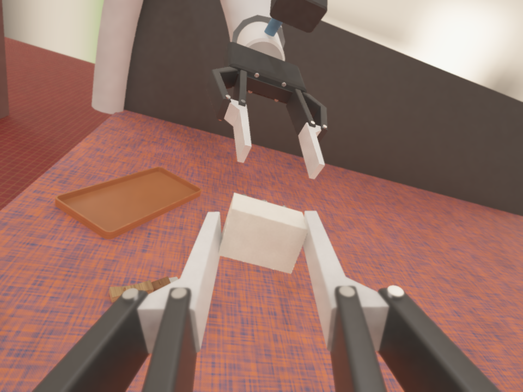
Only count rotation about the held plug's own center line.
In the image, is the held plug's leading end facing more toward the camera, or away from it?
Away
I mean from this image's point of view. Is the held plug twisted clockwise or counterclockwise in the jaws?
Clockwise
